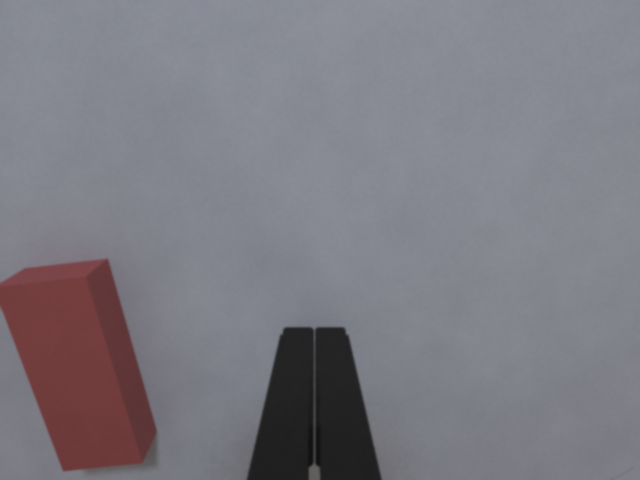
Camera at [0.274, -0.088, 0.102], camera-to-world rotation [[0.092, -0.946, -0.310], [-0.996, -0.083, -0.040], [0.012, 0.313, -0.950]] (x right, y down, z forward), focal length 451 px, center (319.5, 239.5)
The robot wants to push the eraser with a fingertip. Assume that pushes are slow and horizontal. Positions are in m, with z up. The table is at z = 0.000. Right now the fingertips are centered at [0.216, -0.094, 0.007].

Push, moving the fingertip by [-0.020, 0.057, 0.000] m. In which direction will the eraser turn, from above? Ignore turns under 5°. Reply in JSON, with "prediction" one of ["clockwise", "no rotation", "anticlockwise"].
{"prediction": "clockwise"}

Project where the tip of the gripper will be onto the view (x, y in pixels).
[79, 399]
